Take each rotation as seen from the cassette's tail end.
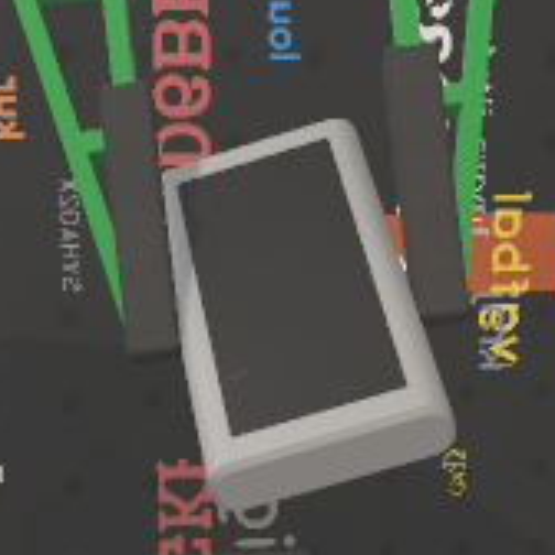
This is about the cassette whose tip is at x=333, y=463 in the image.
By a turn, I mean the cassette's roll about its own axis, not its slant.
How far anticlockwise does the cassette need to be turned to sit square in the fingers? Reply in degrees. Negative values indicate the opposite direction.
+9
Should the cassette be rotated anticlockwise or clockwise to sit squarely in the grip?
Anticlockwise
